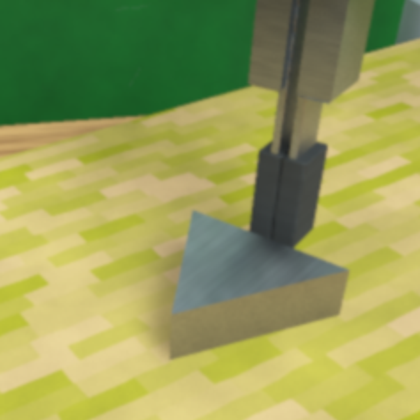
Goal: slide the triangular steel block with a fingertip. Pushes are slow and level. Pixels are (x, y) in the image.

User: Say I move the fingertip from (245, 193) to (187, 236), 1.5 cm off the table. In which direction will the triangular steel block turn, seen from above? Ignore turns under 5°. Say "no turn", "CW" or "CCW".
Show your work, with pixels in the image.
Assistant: In the image, it goes mostly left.
The center of mass is at (235, 284). Projected to the push's height, it's at (236, 275).
The push's line passes above the center of mass.
Pushing left, above the center of mass, turns it counterclockwise.
Answer: CCW
